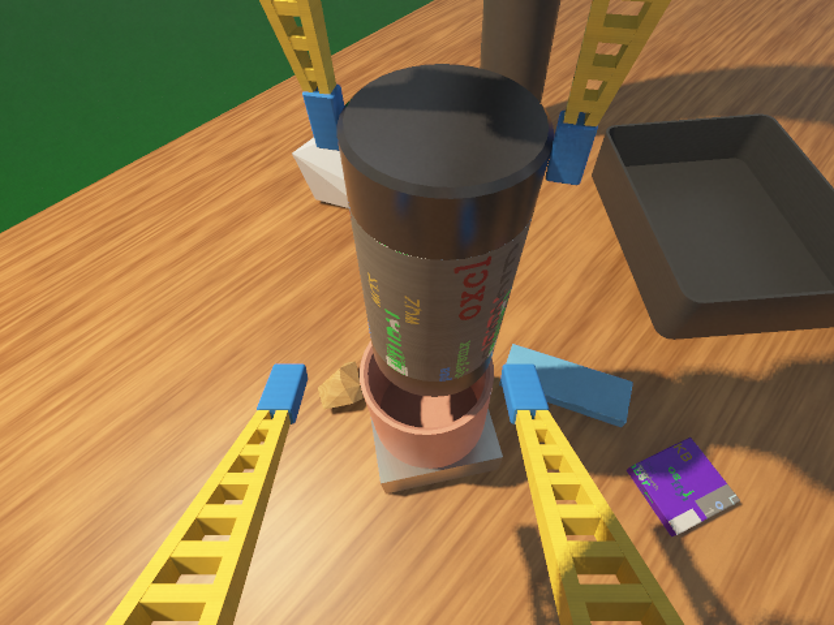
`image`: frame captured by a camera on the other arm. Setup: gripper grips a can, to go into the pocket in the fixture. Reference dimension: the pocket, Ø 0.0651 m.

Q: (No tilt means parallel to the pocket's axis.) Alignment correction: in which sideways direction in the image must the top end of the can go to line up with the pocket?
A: Left
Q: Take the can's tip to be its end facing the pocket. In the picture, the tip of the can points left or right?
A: left
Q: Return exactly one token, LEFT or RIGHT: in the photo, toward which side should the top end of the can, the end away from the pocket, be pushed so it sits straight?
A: LEFT
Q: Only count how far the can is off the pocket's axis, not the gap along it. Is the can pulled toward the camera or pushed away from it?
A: pushed
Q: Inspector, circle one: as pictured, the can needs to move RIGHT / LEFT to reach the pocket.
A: Left
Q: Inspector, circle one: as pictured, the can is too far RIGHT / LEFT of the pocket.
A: Right
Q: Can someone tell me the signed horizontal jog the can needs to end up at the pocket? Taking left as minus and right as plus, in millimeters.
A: -4.1 mm
